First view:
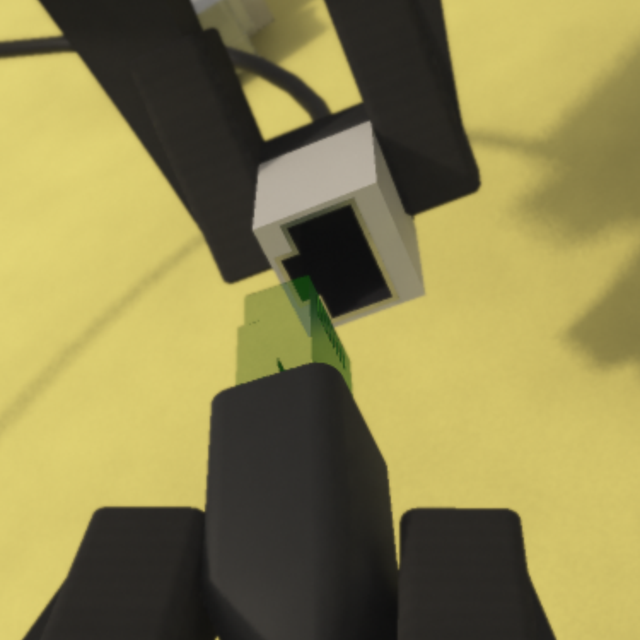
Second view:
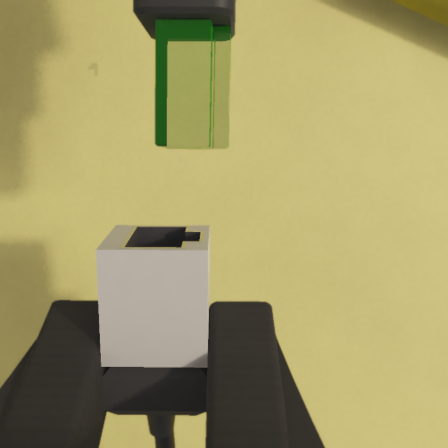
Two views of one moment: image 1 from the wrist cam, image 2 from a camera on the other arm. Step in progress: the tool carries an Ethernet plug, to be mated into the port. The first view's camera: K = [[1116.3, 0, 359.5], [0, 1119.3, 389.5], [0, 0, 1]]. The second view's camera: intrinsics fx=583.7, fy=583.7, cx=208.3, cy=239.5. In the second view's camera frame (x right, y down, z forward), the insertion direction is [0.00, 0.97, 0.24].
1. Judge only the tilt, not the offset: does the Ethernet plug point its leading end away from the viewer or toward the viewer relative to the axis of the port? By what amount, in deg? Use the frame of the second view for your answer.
Toward, 6°
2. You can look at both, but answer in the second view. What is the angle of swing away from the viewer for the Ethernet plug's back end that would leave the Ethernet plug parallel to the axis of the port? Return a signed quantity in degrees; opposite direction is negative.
-6
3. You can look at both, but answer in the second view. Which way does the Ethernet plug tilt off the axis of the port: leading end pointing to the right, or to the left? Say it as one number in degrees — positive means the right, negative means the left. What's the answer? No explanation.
-1
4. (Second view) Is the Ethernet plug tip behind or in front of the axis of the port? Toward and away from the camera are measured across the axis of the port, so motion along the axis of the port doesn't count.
In front
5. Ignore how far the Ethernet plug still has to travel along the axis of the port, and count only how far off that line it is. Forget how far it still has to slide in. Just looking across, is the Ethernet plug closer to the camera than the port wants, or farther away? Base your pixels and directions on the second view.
closer
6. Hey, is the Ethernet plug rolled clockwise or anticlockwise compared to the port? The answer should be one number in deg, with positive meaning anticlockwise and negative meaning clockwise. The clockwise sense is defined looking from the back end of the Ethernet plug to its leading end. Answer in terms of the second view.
-2
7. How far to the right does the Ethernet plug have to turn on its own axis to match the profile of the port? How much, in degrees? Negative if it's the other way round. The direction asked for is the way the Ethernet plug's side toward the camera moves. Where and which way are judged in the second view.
2
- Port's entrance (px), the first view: (341, 263)
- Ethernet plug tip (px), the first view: (298, 327)
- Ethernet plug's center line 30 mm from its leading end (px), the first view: (305, 568)
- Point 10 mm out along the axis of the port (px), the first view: (342, 313)
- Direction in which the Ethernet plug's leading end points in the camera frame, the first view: [-0.06, -0.68, 0.73]
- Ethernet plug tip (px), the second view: (186, 148)
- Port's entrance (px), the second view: (157, 236)
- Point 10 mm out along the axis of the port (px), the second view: (156, 163)
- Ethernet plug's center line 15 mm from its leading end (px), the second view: (187, 28)
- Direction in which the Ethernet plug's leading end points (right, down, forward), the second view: [-0.02, 0.99, 0.13]
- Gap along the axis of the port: 12.2 mm
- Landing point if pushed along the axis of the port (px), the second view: (186, 239)
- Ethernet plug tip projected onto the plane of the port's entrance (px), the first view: (300, 265)
